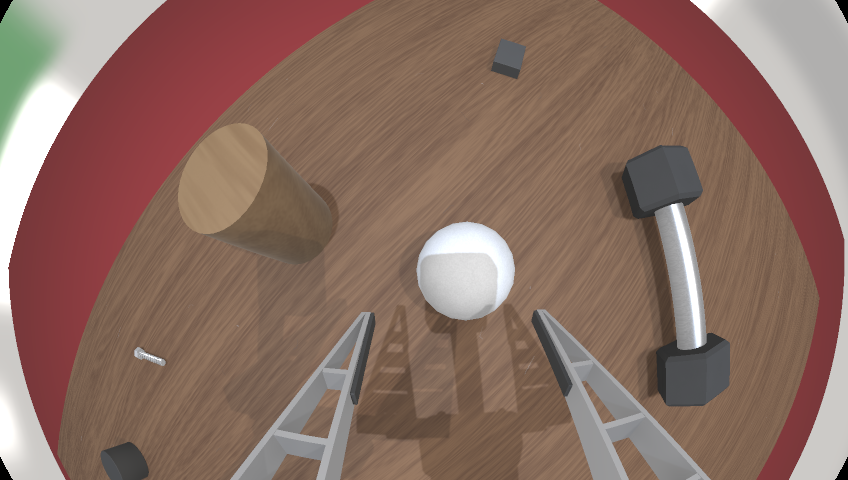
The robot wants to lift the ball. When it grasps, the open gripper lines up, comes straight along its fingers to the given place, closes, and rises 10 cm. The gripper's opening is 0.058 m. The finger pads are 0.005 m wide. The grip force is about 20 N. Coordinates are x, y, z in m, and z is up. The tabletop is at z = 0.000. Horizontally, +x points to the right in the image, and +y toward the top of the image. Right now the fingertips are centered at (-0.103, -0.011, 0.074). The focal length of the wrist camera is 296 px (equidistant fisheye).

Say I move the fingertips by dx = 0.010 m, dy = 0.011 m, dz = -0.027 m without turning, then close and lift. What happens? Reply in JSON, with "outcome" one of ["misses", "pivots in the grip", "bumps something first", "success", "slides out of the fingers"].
{"outcome": "slides out of the fingers"}

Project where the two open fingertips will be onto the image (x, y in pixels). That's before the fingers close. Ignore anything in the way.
(408, 292) and (532, 290)

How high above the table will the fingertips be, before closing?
0.046 m

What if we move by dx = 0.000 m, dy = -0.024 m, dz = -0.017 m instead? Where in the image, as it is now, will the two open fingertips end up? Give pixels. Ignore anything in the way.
(382, 370) and (518, 367)

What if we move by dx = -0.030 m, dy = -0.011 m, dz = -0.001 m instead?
(299, 342) and (452, 349)

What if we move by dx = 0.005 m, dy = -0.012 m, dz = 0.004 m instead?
(388, 352) and (549, 346)

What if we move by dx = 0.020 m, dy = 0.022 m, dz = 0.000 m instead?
(430, 257) and (575, 256)
